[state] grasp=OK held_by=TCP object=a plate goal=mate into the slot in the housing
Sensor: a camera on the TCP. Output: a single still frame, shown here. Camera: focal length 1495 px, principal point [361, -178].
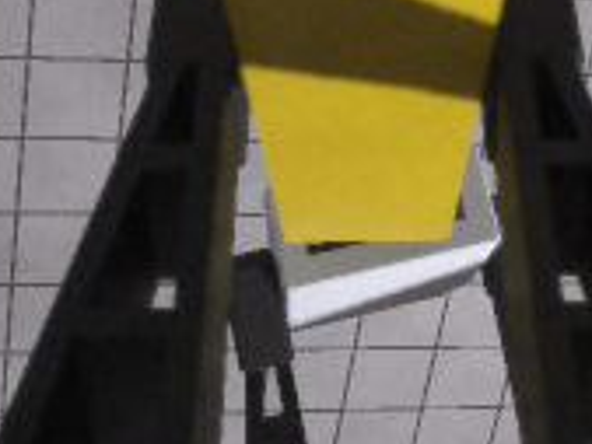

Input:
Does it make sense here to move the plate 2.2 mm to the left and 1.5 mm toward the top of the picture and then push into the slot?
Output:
No. That move goes the wrong way. Swing the plate's tail end 3 deg to the right, pivoting on its tip. Roll it 13 deg anticlockwise, as seen from its tail end. Shift the plate 2.2 mm to the right and 1.5 mm toward the top of the picture. Then guide it straight in.

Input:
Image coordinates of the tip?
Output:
[367, 219]

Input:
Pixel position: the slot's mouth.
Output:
[382, 214]

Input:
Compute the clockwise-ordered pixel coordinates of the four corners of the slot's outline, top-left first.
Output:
[297, 209], [454, 173], [466, 218], [307, 256]

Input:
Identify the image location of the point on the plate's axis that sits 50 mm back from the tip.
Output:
[365, 109]

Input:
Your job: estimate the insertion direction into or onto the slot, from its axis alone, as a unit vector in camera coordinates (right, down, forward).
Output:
[-0.04, 0.43, 0.90]

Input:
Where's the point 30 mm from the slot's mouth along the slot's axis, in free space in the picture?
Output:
[396, 164]

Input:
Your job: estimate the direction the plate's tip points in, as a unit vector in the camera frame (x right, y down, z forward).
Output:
[0.01, 0.46, 0.89]

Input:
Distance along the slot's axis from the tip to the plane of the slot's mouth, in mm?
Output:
Can't tell exactly when looking along the axis: roughly 0 to 9 mm. A look from the side would settle it.

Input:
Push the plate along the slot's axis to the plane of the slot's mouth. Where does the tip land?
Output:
[365, 225]

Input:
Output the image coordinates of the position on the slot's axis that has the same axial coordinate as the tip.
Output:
[384, 208]
